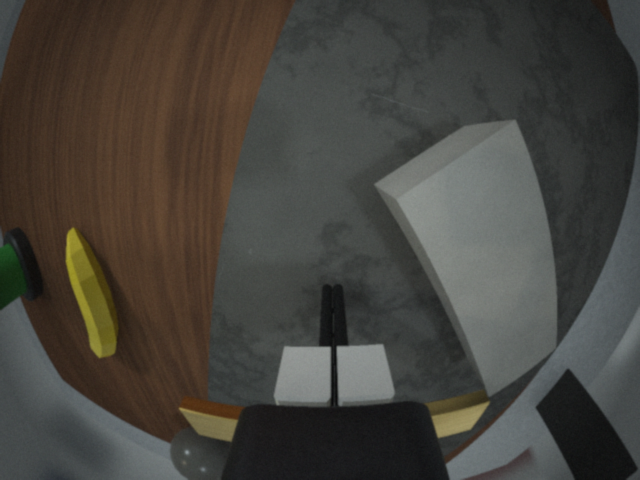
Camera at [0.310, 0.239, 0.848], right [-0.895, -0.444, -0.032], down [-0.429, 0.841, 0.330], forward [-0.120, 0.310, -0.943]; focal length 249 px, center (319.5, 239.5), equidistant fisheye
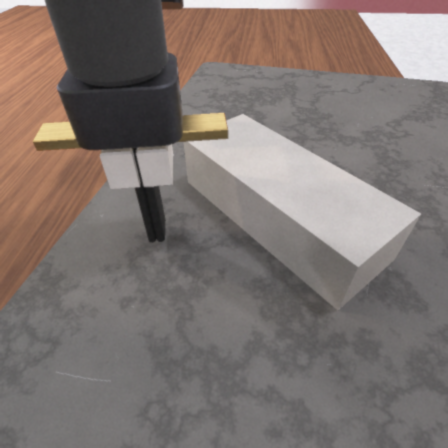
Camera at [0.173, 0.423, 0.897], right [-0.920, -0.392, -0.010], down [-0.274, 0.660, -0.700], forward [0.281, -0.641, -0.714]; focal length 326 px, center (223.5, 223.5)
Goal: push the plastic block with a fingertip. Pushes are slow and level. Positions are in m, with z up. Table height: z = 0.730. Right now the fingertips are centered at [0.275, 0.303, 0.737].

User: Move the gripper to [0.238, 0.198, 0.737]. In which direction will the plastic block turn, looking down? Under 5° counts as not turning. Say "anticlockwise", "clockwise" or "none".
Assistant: clockwise

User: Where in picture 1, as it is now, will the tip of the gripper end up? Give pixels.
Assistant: [491, 159]

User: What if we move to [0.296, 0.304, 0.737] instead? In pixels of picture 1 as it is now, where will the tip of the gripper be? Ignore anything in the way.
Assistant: [294, 286]

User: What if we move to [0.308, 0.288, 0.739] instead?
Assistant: [285, 252]
